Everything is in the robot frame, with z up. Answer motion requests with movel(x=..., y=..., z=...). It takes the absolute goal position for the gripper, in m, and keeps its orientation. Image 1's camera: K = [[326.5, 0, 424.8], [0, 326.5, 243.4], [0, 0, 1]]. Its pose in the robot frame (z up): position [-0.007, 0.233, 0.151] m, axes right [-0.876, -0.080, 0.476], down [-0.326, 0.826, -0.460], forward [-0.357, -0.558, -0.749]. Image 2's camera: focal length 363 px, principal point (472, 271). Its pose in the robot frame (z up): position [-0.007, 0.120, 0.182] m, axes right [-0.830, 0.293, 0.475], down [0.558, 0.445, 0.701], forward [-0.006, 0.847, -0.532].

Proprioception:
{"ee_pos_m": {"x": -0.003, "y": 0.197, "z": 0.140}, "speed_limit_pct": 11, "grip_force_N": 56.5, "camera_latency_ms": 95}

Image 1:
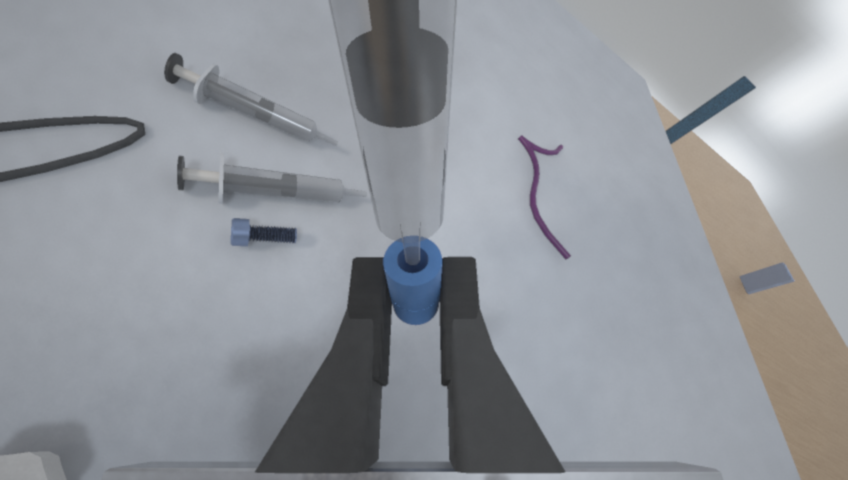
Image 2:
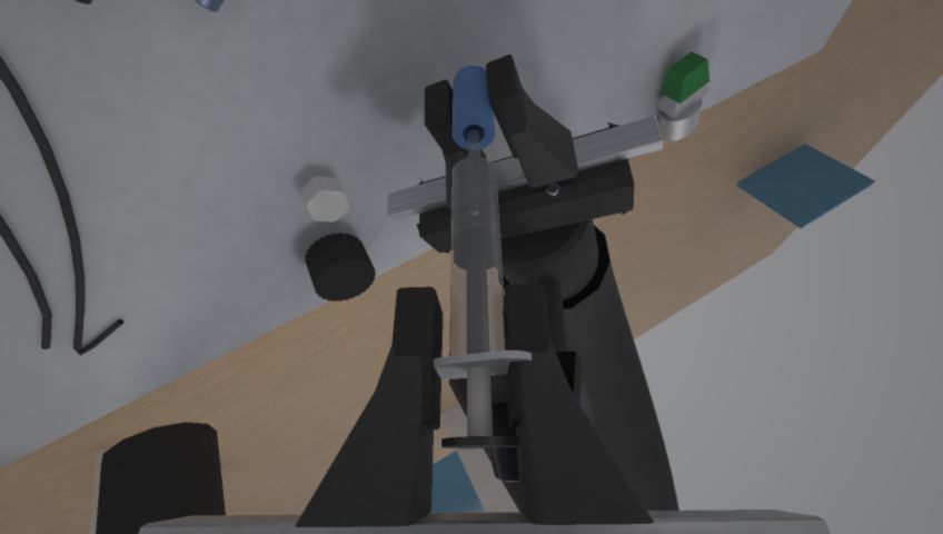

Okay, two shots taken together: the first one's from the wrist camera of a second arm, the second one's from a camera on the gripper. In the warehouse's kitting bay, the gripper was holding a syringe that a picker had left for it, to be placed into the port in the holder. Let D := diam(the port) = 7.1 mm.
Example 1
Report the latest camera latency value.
95 ms
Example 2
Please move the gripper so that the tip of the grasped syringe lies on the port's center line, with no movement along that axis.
movel(x=-0.003, y=0.197, z=0.140)
